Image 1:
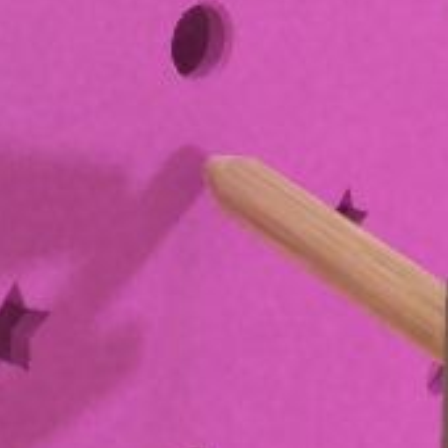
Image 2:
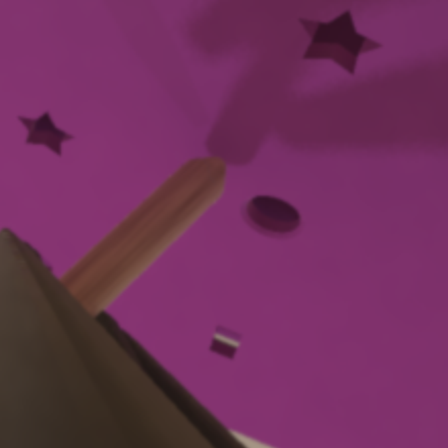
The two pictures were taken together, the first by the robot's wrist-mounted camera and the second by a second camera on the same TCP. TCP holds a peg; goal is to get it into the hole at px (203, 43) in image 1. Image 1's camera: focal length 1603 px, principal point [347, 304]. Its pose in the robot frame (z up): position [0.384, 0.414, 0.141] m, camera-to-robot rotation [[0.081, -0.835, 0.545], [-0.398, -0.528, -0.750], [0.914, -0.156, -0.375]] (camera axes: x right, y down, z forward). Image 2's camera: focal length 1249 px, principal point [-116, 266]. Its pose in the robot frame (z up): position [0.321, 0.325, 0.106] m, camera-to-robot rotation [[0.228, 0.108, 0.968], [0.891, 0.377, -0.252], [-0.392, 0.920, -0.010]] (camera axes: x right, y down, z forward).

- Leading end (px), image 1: [211, 166]
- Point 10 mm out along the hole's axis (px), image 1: [289, 65]
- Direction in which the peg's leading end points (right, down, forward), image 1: [-0.75, -0.52, 0.42]
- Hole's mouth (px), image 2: [271, 217]
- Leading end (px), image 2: [217, 165]
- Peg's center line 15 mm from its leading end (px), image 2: [146, 231]
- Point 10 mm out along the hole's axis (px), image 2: [244, 279]
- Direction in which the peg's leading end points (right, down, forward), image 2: [0.66, -0.54, 0.52]
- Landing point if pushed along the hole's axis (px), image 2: [221, 156]
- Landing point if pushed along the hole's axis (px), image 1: [199, 163]

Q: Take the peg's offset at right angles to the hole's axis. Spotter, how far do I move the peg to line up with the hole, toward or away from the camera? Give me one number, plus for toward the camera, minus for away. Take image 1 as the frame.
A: +4 mm

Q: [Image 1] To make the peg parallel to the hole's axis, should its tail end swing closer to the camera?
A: Yes

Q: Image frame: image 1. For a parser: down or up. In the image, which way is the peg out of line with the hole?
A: down

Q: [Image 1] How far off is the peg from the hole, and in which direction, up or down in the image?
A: 10 mm down

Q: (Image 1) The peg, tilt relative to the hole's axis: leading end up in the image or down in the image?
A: Up

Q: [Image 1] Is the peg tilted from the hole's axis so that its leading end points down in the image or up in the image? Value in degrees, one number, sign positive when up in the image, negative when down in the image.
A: 15

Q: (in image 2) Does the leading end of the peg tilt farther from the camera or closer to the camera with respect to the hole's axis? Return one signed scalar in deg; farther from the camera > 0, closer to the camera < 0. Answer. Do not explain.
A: 9
